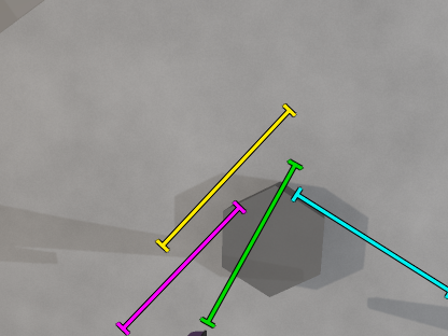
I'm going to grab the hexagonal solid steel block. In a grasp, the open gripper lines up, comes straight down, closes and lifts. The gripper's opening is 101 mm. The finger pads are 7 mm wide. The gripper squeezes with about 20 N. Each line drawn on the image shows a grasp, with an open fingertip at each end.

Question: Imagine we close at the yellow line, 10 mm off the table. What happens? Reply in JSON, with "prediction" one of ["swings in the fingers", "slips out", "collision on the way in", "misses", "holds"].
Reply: {"prediction": "misses"}
